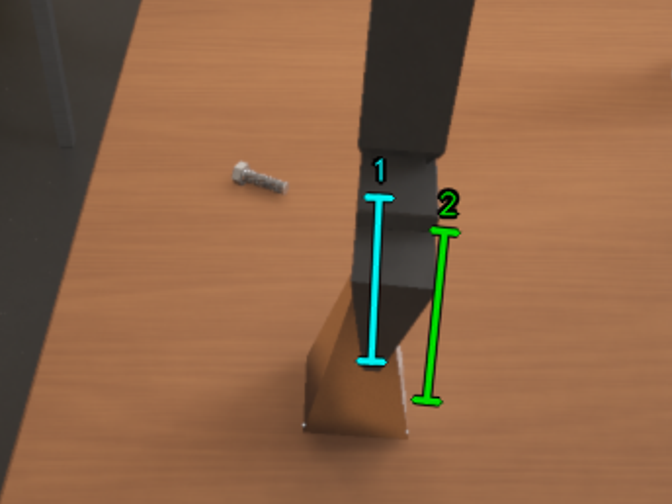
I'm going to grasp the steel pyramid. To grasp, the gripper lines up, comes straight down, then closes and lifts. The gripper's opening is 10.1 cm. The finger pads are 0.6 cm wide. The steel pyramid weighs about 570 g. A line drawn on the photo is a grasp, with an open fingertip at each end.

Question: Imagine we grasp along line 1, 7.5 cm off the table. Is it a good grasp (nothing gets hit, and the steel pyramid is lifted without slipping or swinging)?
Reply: Yes.
